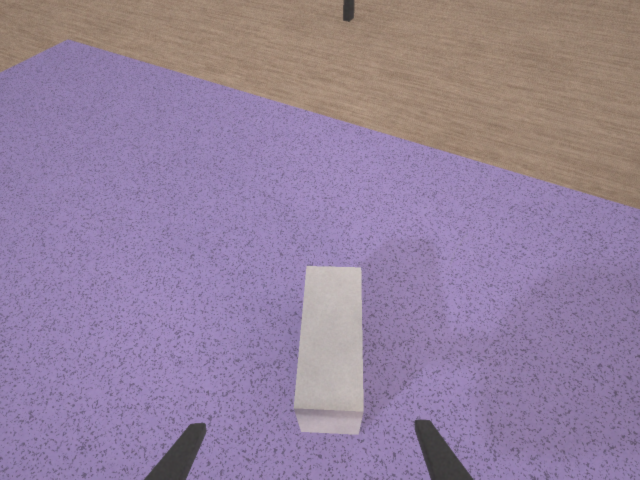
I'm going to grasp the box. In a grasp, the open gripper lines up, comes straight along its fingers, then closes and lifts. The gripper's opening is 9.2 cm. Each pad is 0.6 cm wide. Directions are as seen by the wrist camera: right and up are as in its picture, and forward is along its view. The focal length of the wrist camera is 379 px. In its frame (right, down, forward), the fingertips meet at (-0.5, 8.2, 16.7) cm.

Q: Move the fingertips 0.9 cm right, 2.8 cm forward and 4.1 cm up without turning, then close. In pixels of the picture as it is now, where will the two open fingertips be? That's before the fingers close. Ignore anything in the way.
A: (240, 321) and (418, 318)

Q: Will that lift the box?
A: No

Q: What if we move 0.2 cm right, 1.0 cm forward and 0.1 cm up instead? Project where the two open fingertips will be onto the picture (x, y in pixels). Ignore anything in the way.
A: (216, 415) and (413, 412)

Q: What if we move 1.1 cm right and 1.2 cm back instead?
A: (225, 442) and (449, 438)
